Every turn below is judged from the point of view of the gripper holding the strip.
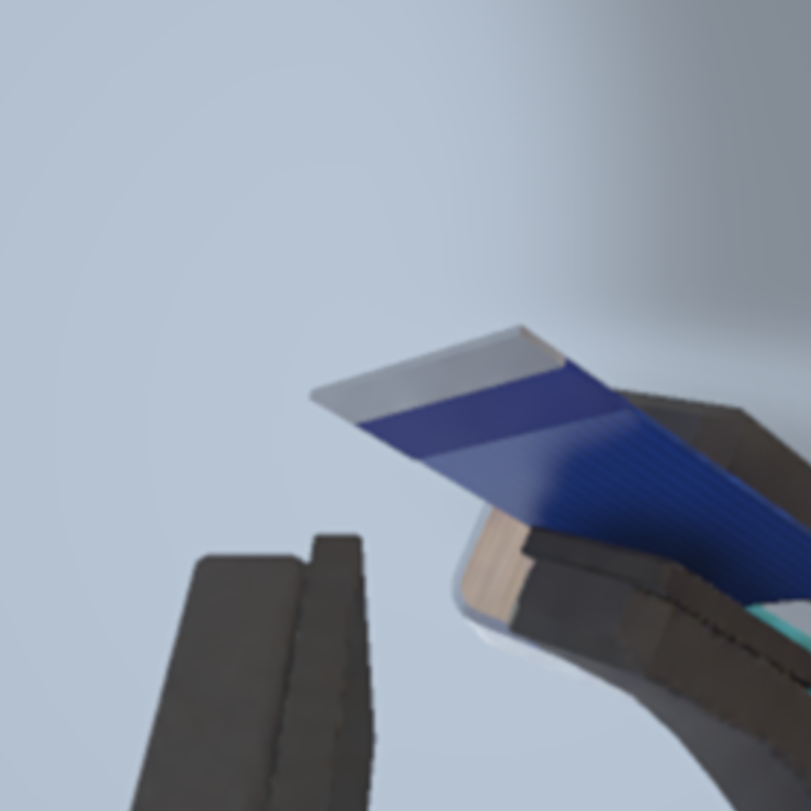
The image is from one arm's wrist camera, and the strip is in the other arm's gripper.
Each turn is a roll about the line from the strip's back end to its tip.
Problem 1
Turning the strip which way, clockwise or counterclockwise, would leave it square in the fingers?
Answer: counterclockwise
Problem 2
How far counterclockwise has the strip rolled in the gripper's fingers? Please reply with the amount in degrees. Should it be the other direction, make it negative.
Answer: -17
